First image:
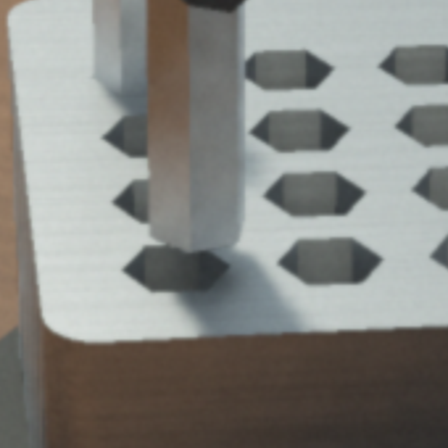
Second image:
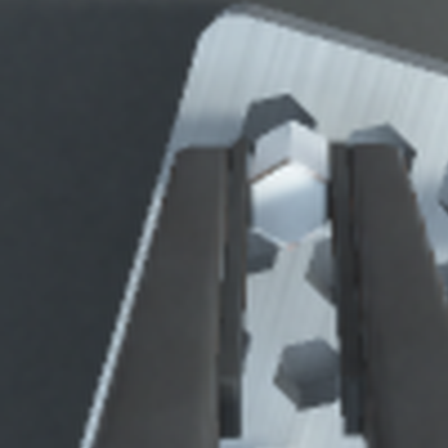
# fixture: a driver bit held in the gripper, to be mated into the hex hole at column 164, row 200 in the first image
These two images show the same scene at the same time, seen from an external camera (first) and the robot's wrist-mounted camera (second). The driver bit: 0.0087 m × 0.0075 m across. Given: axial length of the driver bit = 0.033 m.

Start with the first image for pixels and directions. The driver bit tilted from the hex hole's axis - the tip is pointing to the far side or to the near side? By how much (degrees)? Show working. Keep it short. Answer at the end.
If it were straight, the driver bit would be seen about 61° from end-on
It's seen about 60° from end-on
Its rear end leans 61 - 60 = 1° to the near side, so its tip points to the far side
Answer: 1 degree to the far side

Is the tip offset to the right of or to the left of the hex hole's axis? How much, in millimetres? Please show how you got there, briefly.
Tip at (197, 232), hex hole at (164, 200)
Gap along the axis ≈ 2.1 mm
Pushed straight in, it lands at (197, 253)
Its miss has a component of 33.2 px right
Scale that way ≈ 11.8 px/mm
Offset = 33.2 / 11.8 = 2.8 mm
Answer: 2.8 mm right

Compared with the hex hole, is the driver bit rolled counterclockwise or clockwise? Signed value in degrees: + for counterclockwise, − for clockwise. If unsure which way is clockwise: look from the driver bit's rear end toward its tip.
17

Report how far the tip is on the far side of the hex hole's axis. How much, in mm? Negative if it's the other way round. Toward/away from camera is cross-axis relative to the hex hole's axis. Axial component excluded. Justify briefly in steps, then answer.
Tip at (197, 232), hex hole at (164, 200)
Gap along the axis ≈ 2.1 mm
Pushed straight in, it lands at (197, 253)
Its miss has a component of 53.3 px to the near side
Scale that way ≈ 5.74 px/mm
Offset = 53.3 / 5.74 = 9.3 mm
Answer: -9.3
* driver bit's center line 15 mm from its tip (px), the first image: (196, 74)
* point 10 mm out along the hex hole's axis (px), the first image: (162, 97)
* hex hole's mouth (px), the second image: (377, 161)
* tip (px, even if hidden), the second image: (292, 157)
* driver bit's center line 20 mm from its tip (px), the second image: (290, 184)
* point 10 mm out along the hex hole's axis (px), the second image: (382, 174)
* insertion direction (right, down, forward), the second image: [-0.01, -0.17, 0.98]
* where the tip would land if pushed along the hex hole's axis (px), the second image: (292, 155)

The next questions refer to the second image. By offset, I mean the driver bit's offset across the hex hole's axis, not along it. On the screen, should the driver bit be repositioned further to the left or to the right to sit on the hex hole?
It should be repositioned further to the right.

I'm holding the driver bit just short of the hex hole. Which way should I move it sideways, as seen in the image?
Right.
